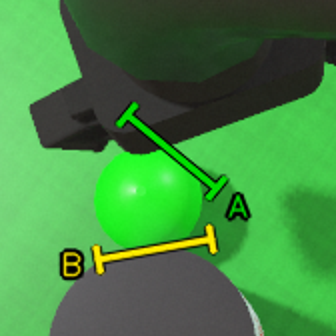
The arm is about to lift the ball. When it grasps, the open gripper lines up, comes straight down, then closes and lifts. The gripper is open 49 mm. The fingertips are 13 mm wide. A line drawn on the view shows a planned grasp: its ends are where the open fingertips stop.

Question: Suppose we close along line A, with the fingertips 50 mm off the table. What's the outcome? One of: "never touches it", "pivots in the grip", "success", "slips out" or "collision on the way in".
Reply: never touches it
